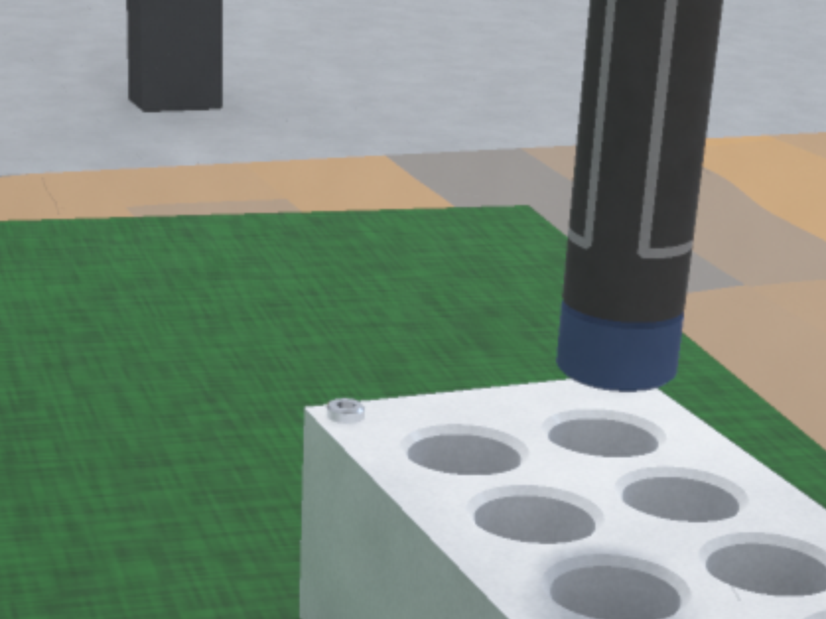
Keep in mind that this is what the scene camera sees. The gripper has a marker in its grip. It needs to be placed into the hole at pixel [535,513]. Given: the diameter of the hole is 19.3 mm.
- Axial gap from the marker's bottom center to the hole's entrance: 27 mm
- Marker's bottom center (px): x=615, y=372
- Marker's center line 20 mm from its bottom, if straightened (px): x=630, y=239
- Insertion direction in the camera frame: [-0.06, 0.87, 0.48]

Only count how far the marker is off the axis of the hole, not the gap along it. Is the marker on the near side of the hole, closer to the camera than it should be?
Yes

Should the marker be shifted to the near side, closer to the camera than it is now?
No
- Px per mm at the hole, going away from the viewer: 2.7
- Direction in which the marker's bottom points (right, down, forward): [-0.06, 0.87, 0.48]
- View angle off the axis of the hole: 65.5°

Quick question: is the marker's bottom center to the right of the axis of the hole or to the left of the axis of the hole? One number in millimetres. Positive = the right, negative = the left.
10

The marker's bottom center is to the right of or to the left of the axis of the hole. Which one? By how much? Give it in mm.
Right, 10 mm
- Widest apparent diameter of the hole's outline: 122 px
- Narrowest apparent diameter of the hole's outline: 51 px
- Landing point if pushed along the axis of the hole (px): x=597, y=536
